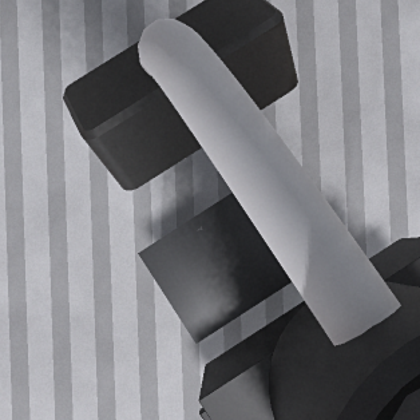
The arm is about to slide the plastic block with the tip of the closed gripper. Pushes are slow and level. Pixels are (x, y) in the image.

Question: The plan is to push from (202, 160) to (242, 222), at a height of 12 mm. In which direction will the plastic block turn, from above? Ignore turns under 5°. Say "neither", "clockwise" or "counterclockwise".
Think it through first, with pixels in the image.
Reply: In the image, it goes mostly down.
The center of mass is at (220, 262).
The push's line passes right of the center of mass.
Pushing down, right of the center of mass, turns it clockwise.
Answer: clockwise
